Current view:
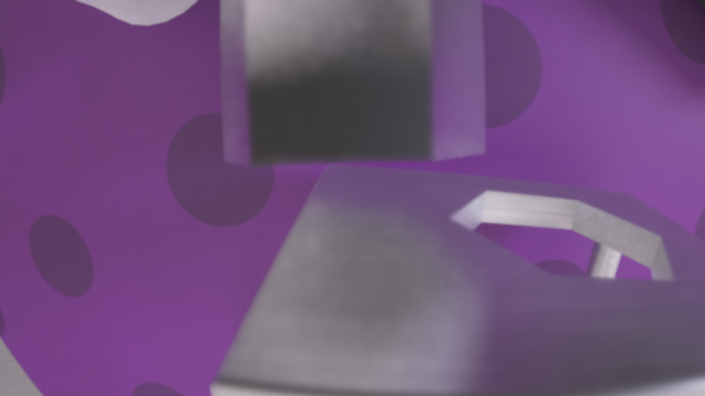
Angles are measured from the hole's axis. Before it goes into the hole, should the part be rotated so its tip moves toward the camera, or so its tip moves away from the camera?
It should be rotated so its tip moves away from the camera.
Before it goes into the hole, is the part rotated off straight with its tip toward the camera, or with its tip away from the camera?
It's rotated with its tip toward the camera.
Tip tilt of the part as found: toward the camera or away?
As found, the tip is tilted 7.0° toward the camera.
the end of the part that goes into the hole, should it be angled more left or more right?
left
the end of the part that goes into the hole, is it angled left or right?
right
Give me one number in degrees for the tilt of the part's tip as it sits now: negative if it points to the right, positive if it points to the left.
-7.0°
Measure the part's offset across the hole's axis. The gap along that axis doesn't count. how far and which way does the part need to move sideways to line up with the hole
23 mm right
